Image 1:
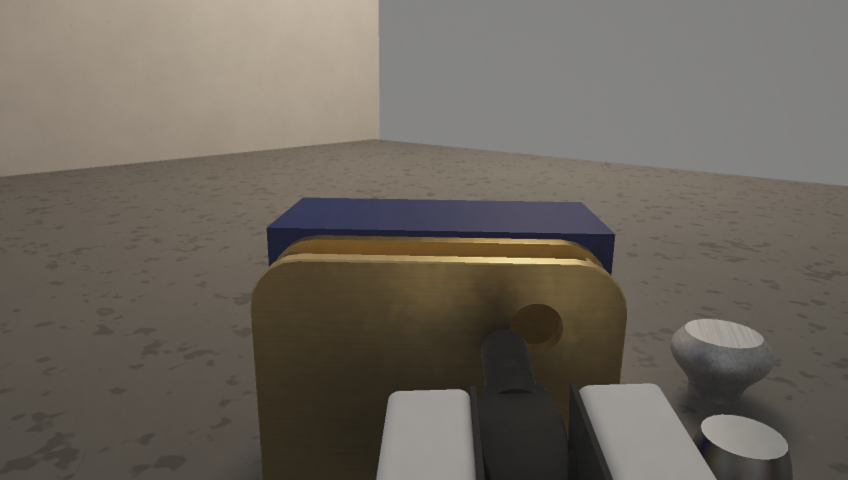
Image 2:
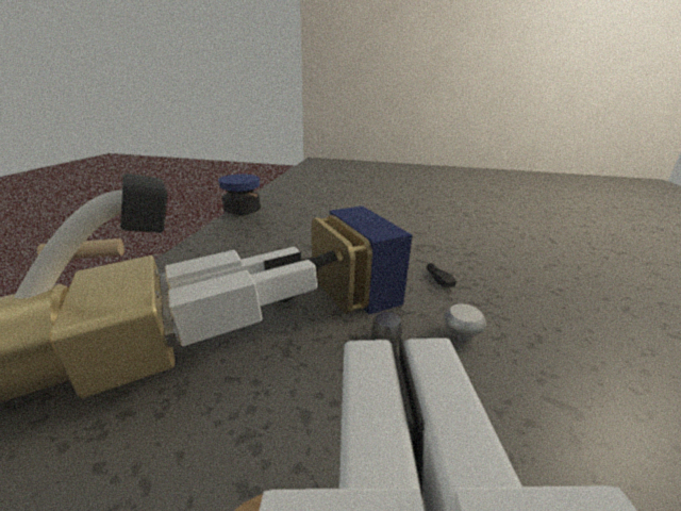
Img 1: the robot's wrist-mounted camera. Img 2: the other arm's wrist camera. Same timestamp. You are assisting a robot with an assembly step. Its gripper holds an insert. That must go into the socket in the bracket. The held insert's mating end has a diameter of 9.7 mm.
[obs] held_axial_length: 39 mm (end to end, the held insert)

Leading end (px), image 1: [504, 348]
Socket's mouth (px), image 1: [536, 328]
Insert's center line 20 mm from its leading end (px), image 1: [515, 415]
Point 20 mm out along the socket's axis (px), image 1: [552, 374]
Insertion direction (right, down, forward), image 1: [0.04, -0.26, 0.96]
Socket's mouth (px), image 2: [339, 254]
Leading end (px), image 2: [334, 255]
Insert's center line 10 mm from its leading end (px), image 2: [323, 260]
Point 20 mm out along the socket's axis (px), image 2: [317, 258]
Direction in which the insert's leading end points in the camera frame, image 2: [0.87, -0.36, 0.34]
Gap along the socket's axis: 2 mm
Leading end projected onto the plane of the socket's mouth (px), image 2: [335, 255]
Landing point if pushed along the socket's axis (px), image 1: [503, 345]
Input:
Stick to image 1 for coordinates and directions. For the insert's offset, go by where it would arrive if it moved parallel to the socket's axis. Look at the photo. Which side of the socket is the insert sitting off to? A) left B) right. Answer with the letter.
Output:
A
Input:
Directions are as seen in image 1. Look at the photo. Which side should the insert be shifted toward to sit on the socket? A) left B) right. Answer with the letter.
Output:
B
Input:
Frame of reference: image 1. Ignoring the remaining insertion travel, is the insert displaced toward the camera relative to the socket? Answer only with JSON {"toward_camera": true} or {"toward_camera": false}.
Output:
{"toward_camera": false}
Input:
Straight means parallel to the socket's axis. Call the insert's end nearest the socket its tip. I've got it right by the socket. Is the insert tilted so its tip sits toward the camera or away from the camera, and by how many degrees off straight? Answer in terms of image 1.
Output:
Tip toward the camera, 10.8°
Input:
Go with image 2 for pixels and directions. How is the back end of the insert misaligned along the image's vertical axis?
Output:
Tilted down
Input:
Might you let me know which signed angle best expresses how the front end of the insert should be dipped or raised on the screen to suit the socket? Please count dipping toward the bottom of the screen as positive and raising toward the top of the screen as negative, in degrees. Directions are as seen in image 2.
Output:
+10.1°
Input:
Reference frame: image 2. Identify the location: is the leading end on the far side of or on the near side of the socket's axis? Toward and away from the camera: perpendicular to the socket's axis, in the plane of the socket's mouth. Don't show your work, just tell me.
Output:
Far side
